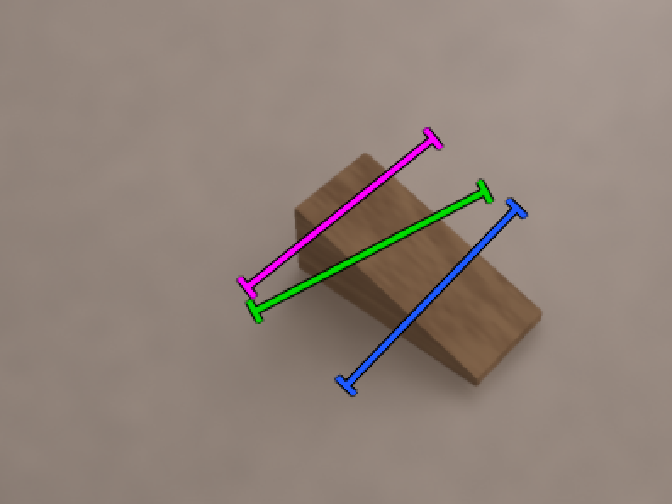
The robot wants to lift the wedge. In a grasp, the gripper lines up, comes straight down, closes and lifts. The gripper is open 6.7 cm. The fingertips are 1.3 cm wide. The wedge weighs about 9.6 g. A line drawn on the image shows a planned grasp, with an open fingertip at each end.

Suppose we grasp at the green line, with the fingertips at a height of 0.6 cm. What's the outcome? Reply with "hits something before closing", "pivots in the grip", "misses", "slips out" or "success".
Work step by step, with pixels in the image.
Open fingertips: [254, 311] and [484, 191]
Way in: clear.
The fingers overlap it by 1.4 cm from their tips.
Width at the pads: 2.8 cm
Once gripped, the pads press on it about 5° from head-on.
Weight: about 9.6 g
Center of mass: [395, 259], 0.7 cm horizontally from the middle of where it's gripped
The pads can hold that.
Answer: success
